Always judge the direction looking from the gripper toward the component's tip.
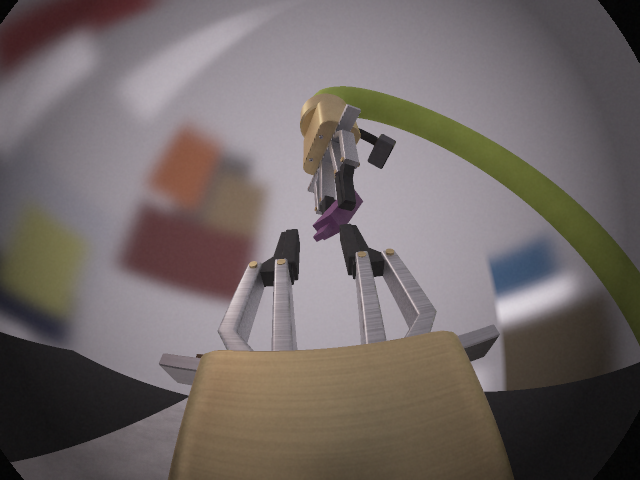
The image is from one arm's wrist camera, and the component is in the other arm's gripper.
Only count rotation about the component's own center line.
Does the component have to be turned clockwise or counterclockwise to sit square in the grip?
clockwise
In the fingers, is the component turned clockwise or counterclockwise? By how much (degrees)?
21° counterclockwise
